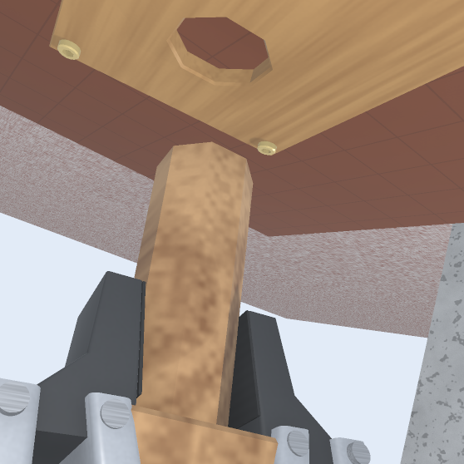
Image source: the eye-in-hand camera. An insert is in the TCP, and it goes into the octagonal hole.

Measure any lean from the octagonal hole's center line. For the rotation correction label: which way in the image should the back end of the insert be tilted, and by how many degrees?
Left, 5°

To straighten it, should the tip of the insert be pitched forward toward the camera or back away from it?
The tip should be pitched forward toward the camera.

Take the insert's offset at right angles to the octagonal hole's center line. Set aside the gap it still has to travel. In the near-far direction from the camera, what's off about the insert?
It's too near the camera.

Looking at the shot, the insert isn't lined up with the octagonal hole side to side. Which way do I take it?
Left

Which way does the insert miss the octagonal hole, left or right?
right
